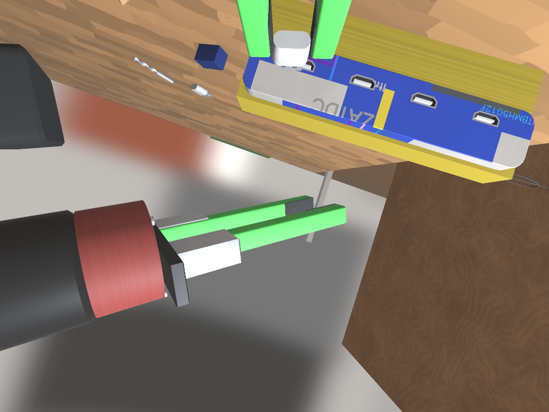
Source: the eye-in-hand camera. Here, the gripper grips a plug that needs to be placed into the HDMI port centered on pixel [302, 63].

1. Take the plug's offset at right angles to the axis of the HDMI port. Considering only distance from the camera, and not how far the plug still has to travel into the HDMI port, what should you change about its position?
Move it farther from the camera
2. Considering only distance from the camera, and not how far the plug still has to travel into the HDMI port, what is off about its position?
It is too close to the camera
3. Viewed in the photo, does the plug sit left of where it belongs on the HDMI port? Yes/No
Yes
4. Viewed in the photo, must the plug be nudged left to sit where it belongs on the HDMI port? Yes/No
No
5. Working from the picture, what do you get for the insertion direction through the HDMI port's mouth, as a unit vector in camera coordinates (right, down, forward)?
[0.03, 0.02, 1.00]
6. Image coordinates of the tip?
(288, 66)
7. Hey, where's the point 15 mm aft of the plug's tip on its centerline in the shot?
(290, 53)
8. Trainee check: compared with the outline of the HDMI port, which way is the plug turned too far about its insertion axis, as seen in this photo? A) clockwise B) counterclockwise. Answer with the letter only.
B
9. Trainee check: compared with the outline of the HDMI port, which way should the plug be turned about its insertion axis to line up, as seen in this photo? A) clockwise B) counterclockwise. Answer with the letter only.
A
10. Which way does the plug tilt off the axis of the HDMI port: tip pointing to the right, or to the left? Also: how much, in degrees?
2 degrees left
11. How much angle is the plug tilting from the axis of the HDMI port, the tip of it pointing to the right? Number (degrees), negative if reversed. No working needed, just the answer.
-2
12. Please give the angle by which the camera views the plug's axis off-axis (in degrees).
25
